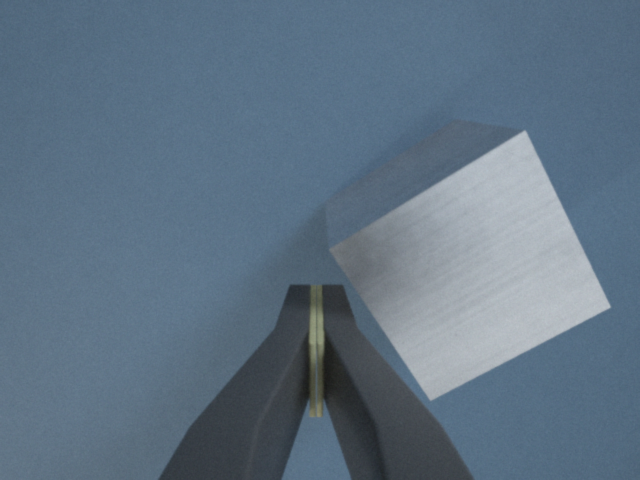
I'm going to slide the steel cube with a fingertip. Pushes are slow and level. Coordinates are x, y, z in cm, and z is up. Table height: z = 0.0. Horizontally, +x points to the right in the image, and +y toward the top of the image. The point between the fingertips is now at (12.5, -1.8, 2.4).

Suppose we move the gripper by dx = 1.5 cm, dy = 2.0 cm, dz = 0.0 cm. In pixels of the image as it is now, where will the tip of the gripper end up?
(372, 247)

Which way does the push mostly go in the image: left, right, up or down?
up

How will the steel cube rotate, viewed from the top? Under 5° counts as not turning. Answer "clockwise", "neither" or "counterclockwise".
clockwise

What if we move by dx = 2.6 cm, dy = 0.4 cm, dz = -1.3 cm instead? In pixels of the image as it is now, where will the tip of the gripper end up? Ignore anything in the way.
(399, 283)

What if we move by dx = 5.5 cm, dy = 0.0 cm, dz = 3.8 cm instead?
(585, 401)

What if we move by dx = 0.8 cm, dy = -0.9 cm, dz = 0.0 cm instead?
(345, 342)

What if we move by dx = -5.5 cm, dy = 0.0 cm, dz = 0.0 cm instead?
(121, 316)
